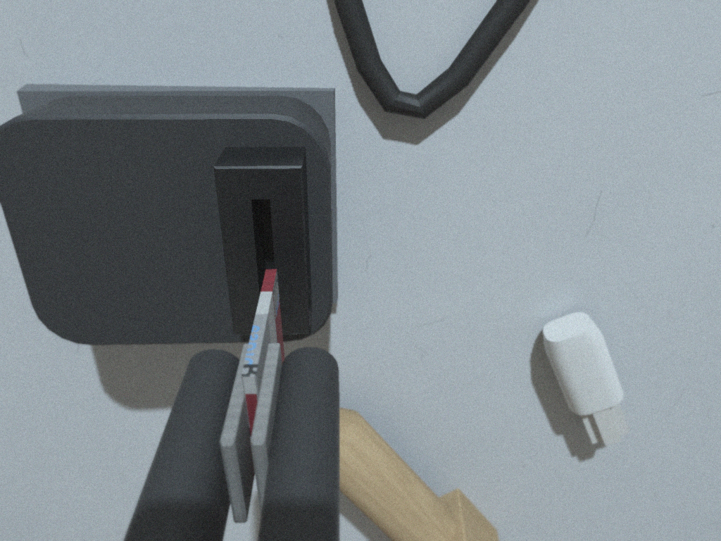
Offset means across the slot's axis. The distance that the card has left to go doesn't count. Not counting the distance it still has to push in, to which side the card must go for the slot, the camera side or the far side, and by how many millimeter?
To the camera side, 9.7 mm.
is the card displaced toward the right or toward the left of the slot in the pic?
toward the right
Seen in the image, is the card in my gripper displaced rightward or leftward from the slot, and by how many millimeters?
Rightward, 4.8 mm
